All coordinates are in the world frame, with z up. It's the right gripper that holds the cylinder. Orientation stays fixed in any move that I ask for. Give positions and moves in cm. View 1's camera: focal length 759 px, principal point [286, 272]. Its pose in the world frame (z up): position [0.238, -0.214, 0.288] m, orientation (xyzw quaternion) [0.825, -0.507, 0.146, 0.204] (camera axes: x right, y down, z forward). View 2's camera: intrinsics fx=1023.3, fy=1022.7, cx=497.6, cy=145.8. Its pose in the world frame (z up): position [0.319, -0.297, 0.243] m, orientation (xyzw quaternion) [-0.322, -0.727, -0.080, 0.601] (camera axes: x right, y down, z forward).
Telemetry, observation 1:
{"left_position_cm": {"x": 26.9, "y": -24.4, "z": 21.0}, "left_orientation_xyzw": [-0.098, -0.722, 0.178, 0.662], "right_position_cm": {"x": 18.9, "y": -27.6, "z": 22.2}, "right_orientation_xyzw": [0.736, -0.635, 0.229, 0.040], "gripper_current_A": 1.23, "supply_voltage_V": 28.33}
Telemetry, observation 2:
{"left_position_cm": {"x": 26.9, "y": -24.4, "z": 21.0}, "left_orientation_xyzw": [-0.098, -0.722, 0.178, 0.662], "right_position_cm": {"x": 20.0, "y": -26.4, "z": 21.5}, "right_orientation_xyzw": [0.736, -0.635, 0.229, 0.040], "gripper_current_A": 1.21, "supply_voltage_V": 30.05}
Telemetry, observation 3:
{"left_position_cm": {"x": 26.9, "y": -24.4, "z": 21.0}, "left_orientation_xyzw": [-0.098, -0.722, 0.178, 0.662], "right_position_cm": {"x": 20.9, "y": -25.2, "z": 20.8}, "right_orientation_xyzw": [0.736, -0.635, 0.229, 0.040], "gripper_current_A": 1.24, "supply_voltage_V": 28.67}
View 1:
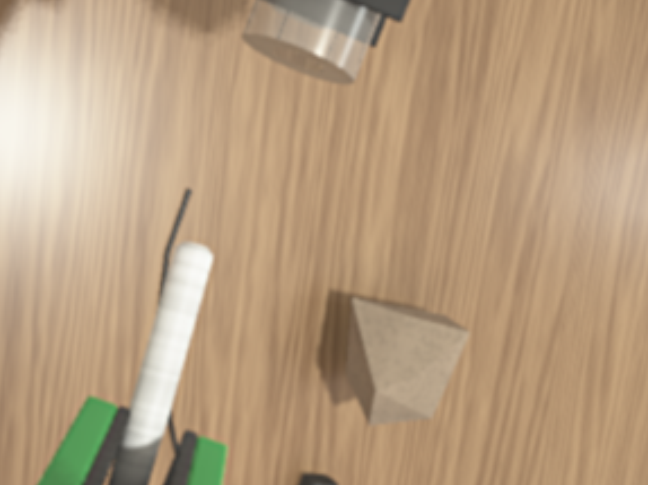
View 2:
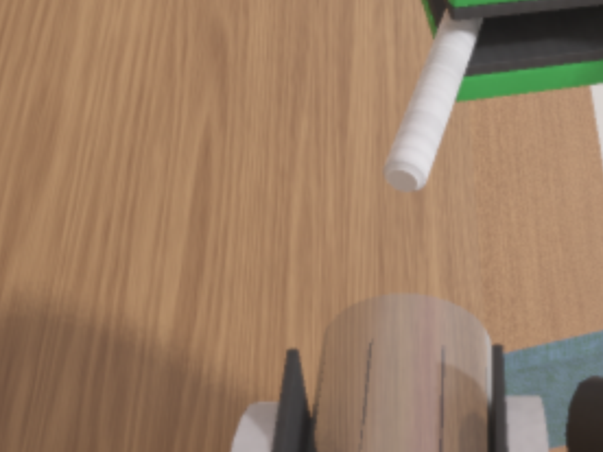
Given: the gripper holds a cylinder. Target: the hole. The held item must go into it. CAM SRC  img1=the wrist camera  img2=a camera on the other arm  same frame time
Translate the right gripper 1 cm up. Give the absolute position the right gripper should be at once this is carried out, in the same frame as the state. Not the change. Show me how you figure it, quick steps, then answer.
Now at {"x": 20.9, "y": -25.2, "z": 20.8}
Move by {"x": 0.0, "y": 0.0, "z": 1.0}
x: 20.9 + 0.0 = 20.9
y: -25.2 + 0.0 = -25.2
z: 20.8 + 1.0 = 21.8
=> {"x": 20.9, "y": -25.2, "z": 21.8}

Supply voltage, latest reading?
28.67 V

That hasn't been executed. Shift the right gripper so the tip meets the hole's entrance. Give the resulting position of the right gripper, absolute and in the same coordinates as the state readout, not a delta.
{"x": 23.2, "y": -25.1, "z": 21.2}
